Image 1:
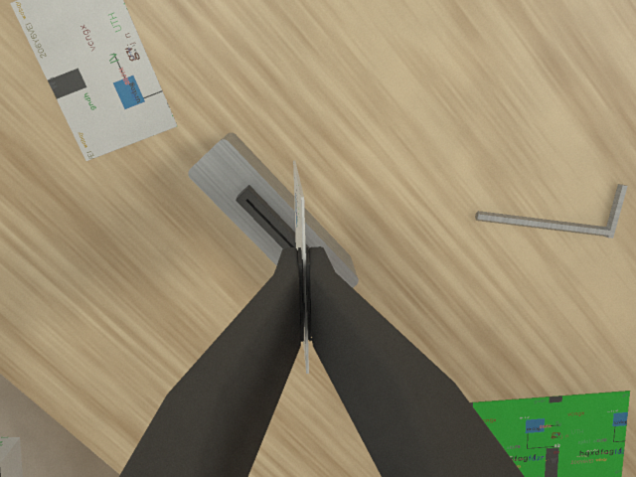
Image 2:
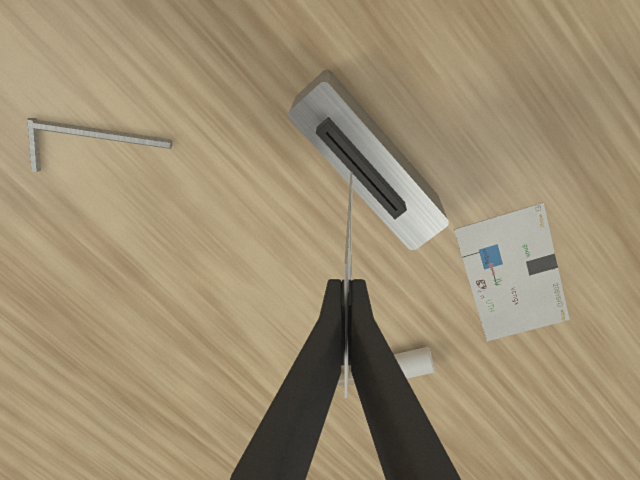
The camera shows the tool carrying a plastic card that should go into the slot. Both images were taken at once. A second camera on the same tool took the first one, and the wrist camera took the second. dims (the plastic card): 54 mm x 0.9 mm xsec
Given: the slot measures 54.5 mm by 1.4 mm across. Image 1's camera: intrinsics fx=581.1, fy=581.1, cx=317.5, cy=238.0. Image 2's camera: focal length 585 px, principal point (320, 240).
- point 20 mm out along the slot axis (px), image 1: (284, 251)
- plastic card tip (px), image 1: (296, 222)
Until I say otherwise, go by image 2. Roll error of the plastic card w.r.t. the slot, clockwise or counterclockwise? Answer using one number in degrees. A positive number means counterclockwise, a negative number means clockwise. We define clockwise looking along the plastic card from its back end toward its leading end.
-41
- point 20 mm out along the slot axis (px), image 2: (363, 186)
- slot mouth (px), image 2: (362, 172)
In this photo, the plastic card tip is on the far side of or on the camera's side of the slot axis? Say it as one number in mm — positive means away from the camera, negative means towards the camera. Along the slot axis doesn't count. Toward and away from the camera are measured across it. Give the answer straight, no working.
15.7
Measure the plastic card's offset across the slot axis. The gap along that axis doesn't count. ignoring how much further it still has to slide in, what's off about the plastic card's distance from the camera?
it's too far
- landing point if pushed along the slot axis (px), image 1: (295, 207)
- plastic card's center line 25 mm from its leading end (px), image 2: (350, 251)
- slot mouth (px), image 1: (285, 239)
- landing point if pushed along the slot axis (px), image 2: (351, 202)
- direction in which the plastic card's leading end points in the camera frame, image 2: [0.07, -0.44, 0.90]
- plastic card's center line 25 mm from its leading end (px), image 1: (298, 237)
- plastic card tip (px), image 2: (351, 226)
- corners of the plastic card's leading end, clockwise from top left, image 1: (293, 163), (295, 163), (299, 279), (297, 279)
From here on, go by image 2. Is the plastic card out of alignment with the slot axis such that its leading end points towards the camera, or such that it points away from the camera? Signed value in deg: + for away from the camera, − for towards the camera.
-1
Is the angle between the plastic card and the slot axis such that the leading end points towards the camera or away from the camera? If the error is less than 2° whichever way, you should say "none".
none
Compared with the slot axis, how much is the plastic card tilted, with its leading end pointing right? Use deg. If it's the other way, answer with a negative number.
1
